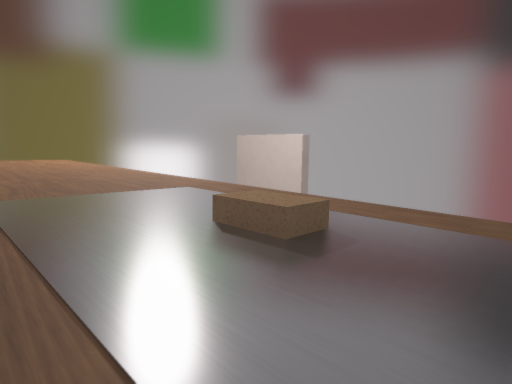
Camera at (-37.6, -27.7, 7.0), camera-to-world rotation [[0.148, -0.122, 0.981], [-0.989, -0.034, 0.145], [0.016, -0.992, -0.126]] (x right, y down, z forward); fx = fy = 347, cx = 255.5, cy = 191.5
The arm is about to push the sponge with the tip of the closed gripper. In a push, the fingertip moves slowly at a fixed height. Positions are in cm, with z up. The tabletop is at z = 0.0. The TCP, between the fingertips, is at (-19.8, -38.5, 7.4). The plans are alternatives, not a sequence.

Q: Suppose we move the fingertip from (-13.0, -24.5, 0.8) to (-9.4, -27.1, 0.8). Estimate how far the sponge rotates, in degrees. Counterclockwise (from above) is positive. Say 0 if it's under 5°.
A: 18

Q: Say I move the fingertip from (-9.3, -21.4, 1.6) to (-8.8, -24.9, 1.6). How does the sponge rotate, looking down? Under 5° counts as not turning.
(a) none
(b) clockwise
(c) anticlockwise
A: c

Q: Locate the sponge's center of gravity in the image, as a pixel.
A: (268, 210)
